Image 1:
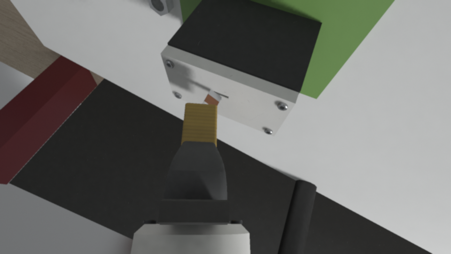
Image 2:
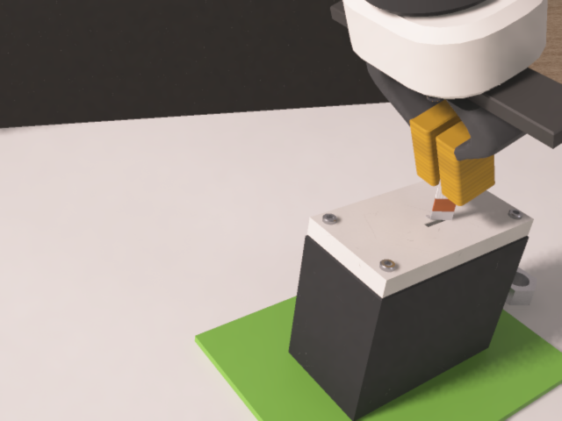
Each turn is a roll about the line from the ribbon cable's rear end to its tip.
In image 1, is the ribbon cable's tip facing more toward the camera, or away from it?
away
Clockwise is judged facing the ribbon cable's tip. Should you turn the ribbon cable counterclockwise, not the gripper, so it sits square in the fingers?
no
